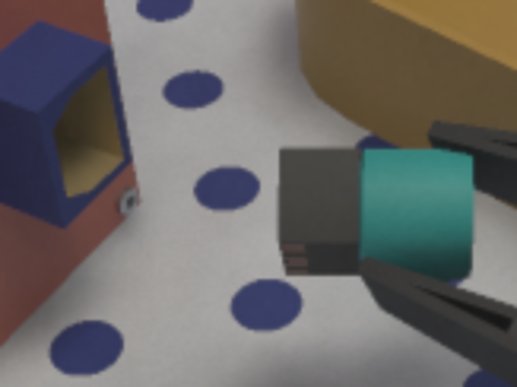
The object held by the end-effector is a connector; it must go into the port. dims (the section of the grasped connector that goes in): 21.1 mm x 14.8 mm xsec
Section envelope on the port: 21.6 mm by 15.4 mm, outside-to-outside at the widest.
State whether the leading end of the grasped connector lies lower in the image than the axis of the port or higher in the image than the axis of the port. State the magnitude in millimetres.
Lower, 1 mm
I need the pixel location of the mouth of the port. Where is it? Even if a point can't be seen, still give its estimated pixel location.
[87, 138]
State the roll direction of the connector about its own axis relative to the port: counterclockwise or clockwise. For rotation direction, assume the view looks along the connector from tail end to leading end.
Counterclockwise
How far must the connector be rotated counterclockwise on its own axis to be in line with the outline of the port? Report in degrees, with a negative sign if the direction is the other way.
-23
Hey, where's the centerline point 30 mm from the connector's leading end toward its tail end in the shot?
[467, 216]
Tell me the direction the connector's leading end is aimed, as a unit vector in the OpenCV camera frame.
[-1.00, 0.00, 0.02]
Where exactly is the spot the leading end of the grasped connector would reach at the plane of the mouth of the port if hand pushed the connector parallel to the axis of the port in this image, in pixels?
[88, 143]
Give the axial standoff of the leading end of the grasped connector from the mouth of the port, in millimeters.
40 mm
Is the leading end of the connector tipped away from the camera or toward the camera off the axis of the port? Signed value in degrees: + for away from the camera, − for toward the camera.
-20
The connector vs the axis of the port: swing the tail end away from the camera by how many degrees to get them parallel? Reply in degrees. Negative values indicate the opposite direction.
-20
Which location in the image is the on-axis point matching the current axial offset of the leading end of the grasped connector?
[282, 212]
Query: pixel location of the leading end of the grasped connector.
[283, 217]
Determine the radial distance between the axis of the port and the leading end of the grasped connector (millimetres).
1 mm
